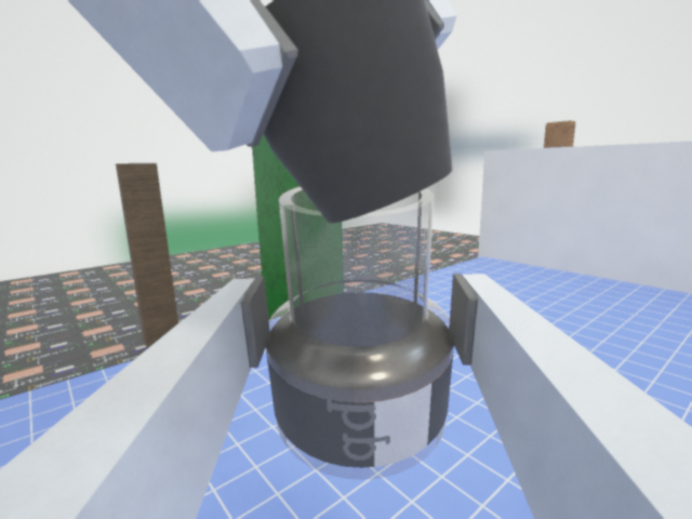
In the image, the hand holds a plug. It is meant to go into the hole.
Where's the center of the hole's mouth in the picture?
(356, 194)
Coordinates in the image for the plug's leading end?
(387, 195)
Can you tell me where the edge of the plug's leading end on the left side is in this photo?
(328, 220)
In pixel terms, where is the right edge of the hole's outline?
(421, 193)
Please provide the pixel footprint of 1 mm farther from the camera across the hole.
1.1
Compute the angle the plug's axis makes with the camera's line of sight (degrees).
83°
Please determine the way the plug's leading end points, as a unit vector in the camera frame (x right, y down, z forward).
[0.40, 0.89, 0.23]
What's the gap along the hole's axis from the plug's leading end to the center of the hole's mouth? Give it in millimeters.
5.1 mm
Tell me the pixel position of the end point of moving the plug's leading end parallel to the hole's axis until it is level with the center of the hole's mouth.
(387, 224)
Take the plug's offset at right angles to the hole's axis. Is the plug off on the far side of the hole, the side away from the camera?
No
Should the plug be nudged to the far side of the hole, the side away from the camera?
Yes
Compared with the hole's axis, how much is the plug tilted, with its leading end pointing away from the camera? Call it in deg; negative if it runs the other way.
-7
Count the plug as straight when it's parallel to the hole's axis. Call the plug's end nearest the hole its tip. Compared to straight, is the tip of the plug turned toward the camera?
Yes
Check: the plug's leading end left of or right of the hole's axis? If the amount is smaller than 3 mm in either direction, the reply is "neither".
Right
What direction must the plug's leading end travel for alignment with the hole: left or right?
Left
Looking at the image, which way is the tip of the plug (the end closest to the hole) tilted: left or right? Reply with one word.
right
